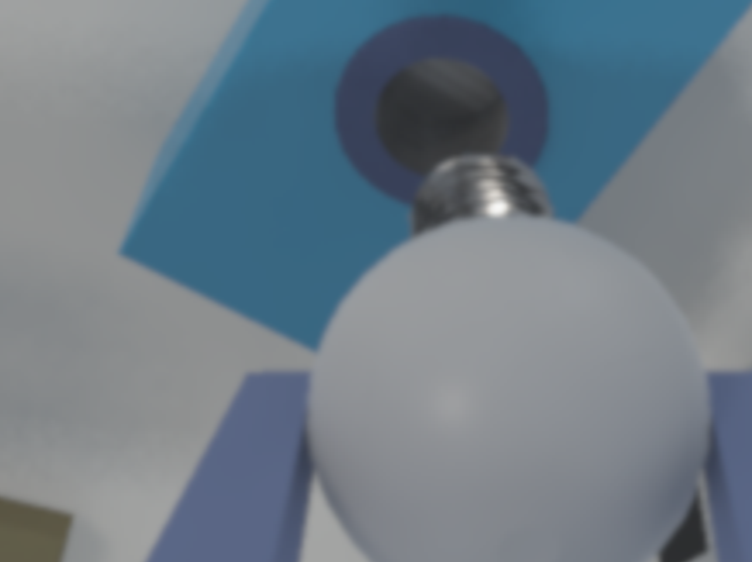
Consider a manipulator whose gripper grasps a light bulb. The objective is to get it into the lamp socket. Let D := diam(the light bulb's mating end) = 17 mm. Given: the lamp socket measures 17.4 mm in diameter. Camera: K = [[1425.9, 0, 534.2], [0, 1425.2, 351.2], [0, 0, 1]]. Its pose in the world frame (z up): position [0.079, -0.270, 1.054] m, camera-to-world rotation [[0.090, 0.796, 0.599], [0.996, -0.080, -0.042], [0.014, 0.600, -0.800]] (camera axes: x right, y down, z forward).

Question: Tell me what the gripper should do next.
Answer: Swing the light bulb's rear end 5° left and 2° away from the camera, pivoting on its leading end. Shift the light bulb 5 mm left. Then slide it straight in.
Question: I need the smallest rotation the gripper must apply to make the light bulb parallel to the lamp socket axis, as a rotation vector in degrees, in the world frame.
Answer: [5, 1, 0]
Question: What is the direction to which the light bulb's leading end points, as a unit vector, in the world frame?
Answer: [0.02, -0.09, -1.00]
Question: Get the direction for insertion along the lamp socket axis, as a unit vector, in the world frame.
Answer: [0.00, 0.00, -1.00]
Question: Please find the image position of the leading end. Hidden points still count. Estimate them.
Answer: (480, 213)
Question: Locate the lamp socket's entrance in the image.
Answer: (441, 120)
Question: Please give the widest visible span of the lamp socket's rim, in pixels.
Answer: 134 px
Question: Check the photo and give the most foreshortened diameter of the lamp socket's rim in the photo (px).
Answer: 119 px
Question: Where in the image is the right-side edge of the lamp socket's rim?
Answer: (508, 124)
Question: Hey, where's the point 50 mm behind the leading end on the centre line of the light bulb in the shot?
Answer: (519, 490)
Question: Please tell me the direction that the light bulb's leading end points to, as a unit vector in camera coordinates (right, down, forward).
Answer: [-0.10, -0.57, 0.81]
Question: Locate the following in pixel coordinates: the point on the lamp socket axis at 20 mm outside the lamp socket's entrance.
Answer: (435, 199)
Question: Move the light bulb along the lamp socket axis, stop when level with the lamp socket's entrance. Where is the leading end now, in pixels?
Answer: (483, 124)
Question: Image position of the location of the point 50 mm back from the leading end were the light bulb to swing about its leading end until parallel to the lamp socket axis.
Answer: (472, 505)
